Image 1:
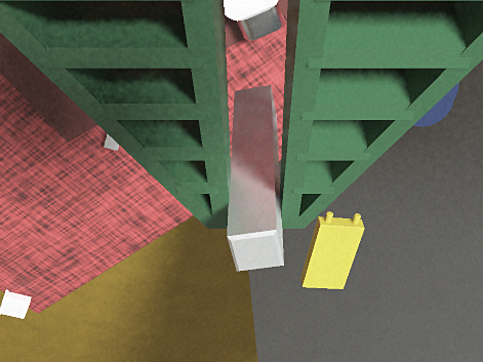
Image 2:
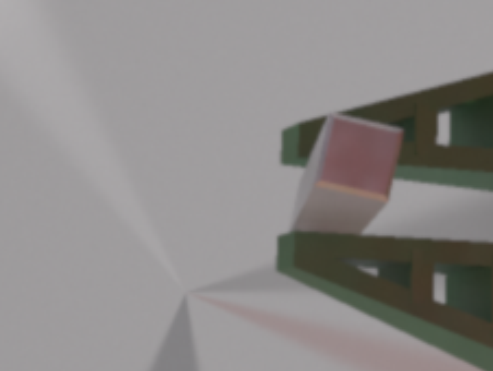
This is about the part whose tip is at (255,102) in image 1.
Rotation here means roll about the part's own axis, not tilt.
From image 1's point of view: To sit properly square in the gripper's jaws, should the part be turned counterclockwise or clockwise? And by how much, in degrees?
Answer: 10° clockwise

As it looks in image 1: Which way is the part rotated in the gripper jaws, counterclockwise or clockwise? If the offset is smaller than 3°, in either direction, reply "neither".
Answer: Counterclockwise
